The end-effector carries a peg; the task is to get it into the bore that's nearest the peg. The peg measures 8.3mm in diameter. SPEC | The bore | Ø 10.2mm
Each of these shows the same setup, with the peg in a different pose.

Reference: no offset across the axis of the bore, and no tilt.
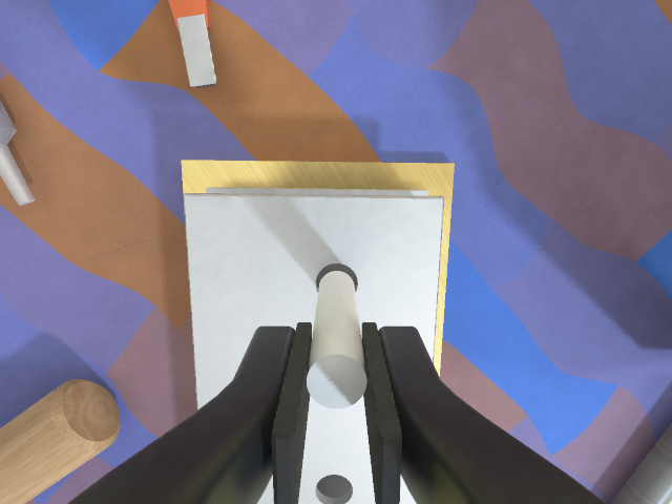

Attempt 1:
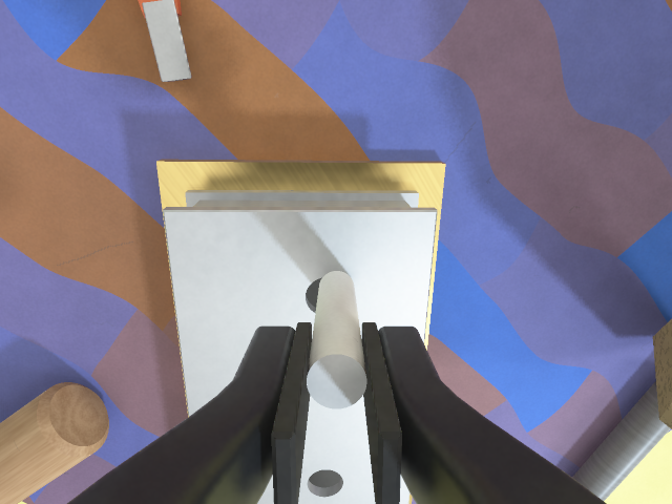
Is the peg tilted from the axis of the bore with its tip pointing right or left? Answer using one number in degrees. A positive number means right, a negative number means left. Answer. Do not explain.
2.5
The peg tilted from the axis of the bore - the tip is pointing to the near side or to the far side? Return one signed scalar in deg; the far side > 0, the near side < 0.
7.5
